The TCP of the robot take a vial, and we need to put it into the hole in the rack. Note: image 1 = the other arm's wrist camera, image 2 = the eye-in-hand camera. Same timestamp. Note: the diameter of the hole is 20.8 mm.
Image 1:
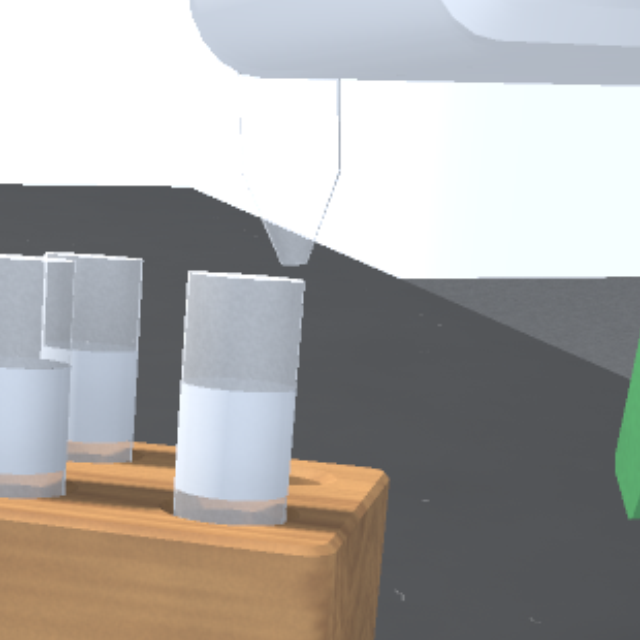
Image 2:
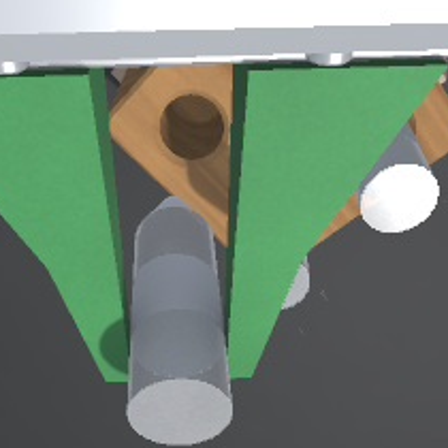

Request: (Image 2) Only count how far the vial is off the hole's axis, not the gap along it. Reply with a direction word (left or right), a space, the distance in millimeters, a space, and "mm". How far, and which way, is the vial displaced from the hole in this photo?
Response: left 1.8 mm
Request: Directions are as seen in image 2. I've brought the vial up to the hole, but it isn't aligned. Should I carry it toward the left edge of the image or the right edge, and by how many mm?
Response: The right edge, 1.8 mm
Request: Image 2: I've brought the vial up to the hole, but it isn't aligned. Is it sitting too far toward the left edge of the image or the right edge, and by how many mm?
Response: The left edge, 1.8 mm
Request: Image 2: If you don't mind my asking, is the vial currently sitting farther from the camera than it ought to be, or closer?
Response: farther
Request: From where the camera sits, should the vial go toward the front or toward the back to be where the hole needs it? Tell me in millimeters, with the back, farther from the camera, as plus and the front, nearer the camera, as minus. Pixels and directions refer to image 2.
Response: -3.0 mm
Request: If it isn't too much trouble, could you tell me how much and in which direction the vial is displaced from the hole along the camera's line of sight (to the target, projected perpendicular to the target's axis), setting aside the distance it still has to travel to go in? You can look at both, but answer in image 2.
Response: 3.0 mm away from the camera
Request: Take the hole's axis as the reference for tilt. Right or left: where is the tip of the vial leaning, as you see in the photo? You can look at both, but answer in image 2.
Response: left
